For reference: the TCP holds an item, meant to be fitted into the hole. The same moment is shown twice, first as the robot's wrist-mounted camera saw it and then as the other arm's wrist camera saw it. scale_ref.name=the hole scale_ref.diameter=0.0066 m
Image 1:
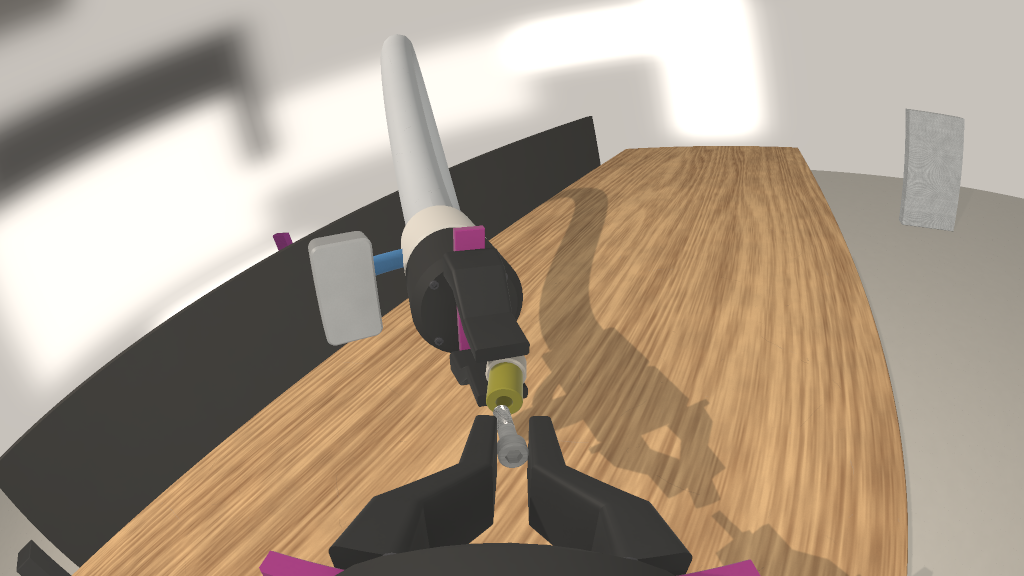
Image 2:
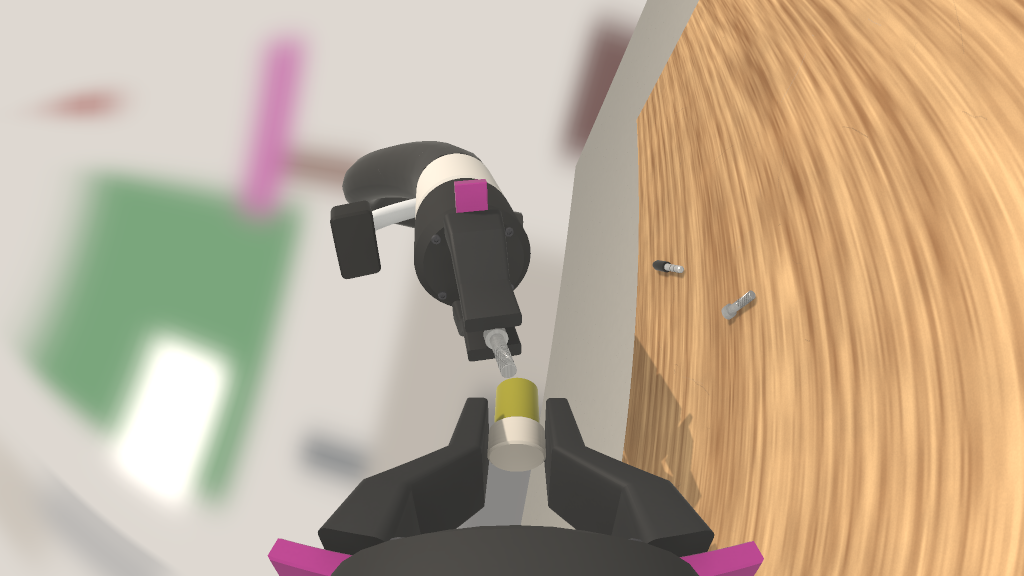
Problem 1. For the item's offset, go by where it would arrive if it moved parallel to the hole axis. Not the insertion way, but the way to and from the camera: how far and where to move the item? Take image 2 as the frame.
1 mm farther from the camera
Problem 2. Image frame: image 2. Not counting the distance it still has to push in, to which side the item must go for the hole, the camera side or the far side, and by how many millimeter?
To the far side, 1 mm.
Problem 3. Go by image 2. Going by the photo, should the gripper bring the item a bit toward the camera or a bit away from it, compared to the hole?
A bit away from the camera, 1 mm.
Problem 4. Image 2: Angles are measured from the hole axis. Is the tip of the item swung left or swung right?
It's swung right.
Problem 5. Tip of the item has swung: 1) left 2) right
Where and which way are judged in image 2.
2
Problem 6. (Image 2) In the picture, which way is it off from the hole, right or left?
left
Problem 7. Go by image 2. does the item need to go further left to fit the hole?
no
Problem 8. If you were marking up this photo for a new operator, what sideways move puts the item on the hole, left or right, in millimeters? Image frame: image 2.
Right, 3 mm
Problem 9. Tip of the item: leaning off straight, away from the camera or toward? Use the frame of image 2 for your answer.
Toward
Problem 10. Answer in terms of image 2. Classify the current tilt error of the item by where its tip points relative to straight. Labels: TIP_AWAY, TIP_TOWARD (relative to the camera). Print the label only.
TIP_TOWARD
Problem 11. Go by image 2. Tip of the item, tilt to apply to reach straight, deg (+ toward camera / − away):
-10.8°
